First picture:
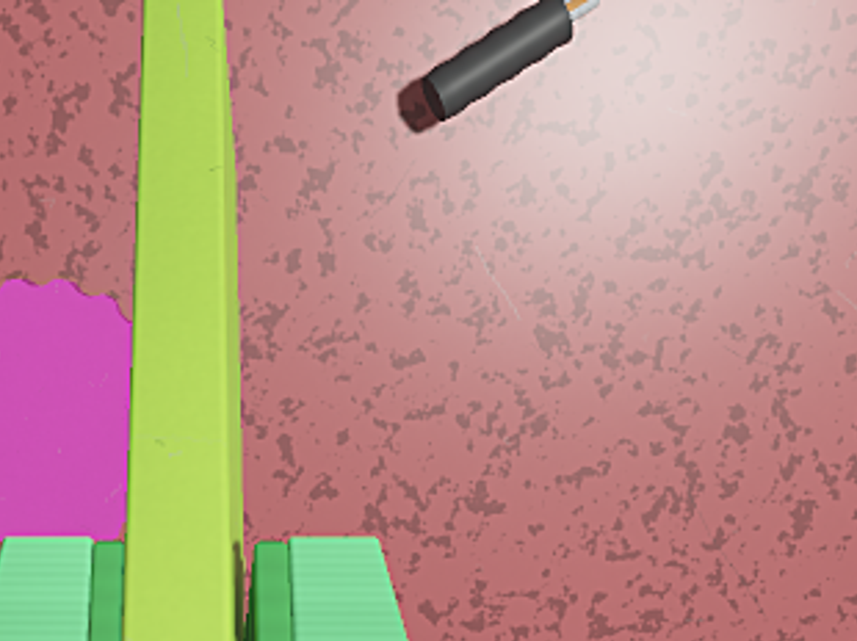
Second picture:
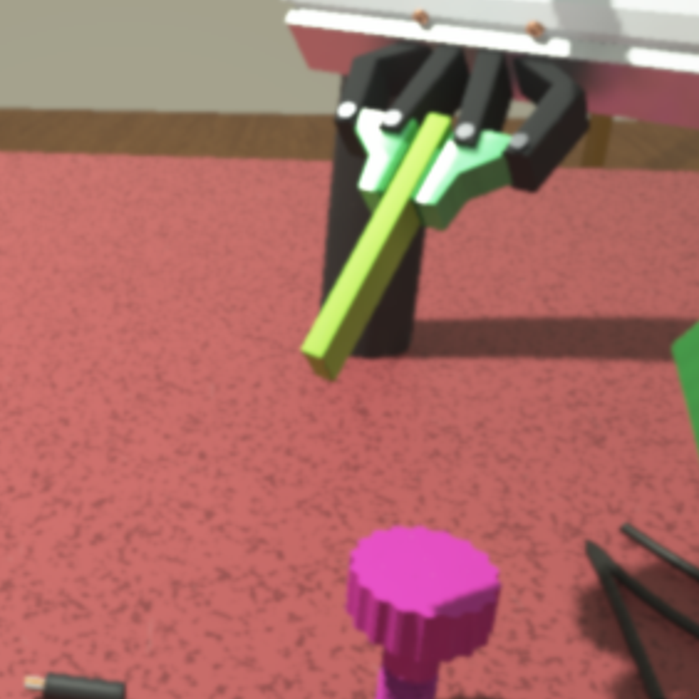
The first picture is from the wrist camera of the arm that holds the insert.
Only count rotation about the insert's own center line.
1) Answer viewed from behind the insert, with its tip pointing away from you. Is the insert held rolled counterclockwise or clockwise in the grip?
Counterclockwise
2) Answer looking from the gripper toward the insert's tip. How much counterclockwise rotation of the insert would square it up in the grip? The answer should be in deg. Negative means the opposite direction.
-6
